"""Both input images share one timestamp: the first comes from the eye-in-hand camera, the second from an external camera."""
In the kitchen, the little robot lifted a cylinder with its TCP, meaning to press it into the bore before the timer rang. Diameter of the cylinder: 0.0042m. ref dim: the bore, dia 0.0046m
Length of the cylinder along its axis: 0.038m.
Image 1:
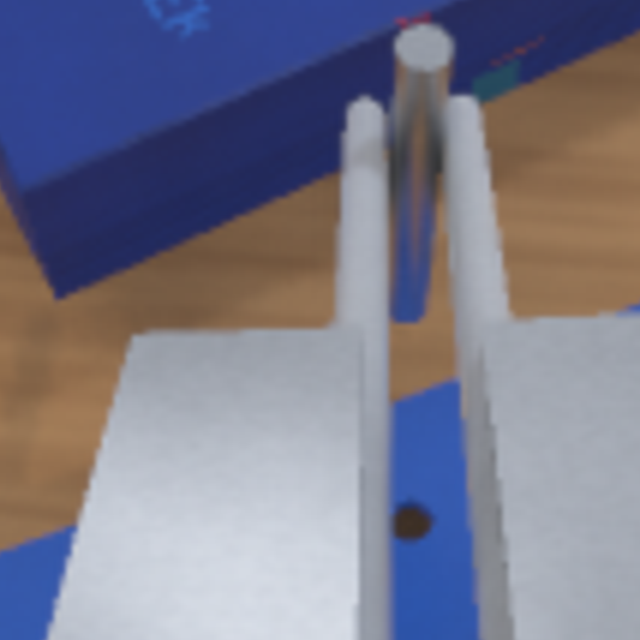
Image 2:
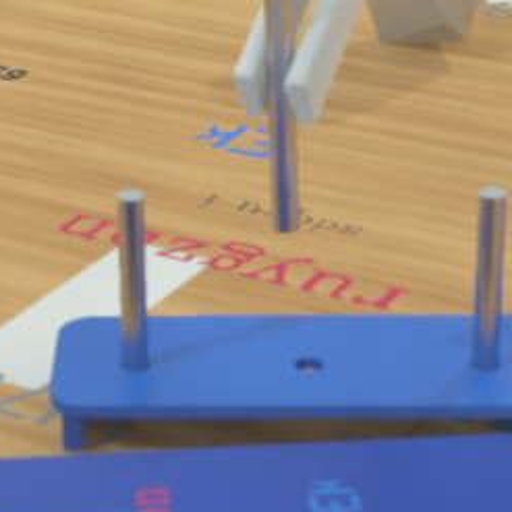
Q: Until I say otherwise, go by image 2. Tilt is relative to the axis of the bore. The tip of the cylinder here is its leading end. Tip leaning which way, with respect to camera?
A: Toward the camera.
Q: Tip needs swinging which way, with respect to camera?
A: Away from the camera.
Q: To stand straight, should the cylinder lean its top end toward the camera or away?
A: toward
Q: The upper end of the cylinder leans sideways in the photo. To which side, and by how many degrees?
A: Left, 2°
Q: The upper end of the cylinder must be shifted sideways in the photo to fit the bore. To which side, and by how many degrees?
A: Right, 2°
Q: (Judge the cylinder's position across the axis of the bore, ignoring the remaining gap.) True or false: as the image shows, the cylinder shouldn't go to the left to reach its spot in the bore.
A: True
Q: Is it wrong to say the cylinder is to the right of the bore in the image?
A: Yes
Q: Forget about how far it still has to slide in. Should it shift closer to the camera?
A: No
